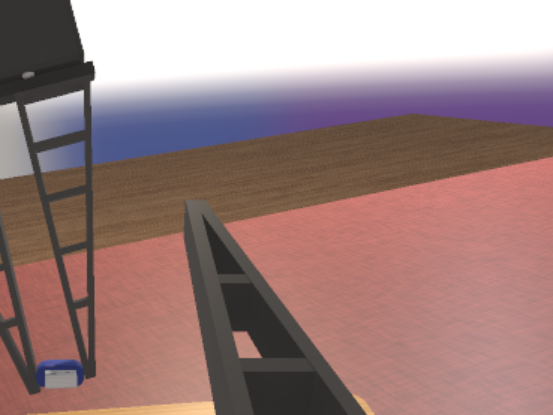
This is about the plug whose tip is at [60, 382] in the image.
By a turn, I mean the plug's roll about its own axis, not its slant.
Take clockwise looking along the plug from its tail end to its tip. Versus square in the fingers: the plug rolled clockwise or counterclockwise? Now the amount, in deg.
13.9 degrees counterclockwise

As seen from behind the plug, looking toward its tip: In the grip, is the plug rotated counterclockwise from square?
Yes

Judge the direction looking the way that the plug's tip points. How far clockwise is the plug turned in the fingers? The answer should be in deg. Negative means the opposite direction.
-13.9

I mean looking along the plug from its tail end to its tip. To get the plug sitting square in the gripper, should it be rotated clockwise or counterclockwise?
Clockwise
